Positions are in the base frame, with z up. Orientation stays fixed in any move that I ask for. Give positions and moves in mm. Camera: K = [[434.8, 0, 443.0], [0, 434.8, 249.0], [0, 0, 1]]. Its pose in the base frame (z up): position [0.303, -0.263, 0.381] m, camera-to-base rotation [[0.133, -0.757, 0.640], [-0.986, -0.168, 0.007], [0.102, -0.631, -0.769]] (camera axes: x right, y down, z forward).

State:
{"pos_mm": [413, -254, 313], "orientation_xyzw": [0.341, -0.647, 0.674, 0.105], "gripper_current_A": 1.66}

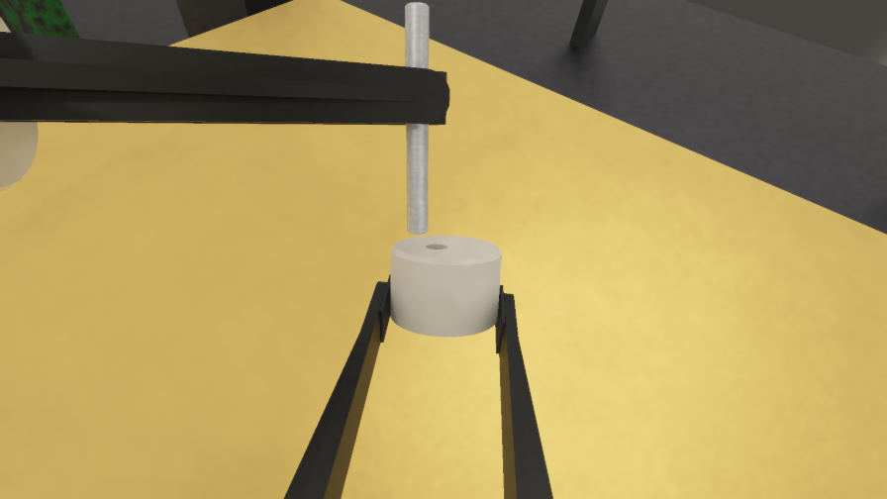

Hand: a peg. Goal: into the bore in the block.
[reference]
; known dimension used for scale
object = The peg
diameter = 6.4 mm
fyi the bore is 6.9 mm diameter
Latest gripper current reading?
1.66 A
